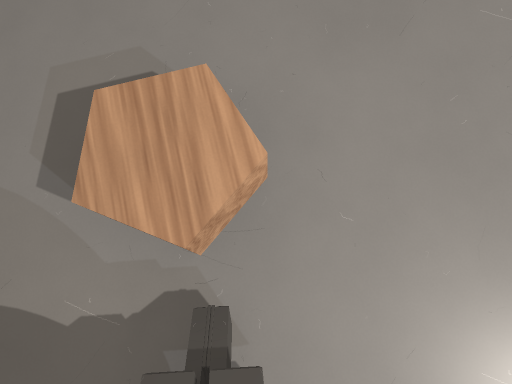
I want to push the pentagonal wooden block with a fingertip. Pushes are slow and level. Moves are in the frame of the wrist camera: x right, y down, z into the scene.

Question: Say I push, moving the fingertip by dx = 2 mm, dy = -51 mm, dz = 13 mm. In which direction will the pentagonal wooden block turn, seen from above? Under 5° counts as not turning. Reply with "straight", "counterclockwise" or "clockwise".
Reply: counterclockwise

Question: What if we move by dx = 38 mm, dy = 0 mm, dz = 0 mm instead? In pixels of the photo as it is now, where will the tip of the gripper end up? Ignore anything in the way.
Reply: [318, 314]

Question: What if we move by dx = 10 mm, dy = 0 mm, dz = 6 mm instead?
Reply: [242, 308]
